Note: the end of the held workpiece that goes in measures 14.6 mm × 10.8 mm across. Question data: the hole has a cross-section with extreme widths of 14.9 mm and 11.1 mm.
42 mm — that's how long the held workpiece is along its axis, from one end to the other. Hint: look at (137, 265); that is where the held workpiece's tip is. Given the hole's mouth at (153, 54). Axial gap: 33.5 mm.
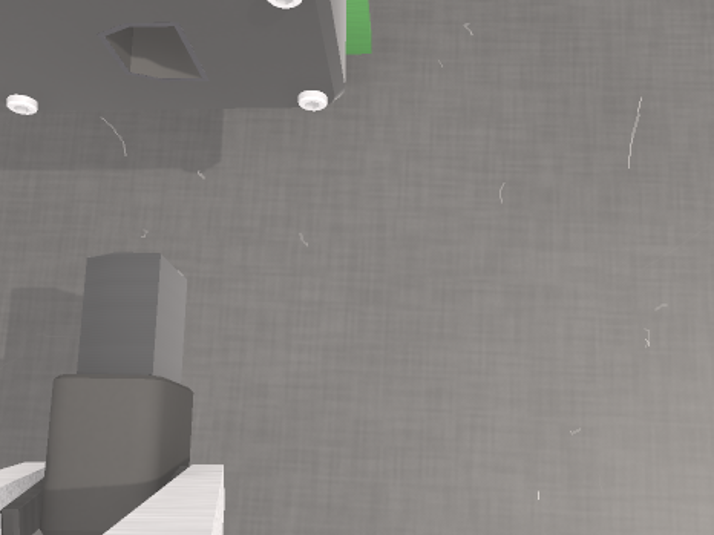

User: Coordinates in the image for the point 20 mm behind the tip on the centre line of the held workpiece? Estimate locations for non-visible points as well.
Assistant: (127, 405)

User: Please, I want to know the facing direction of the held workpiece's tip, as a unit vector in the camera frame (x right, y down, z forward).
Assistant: [0.01, -0.98, 0.20]

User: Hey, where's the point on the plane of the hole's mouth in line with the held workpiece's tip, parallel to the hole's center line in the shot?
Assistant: (153, 54)
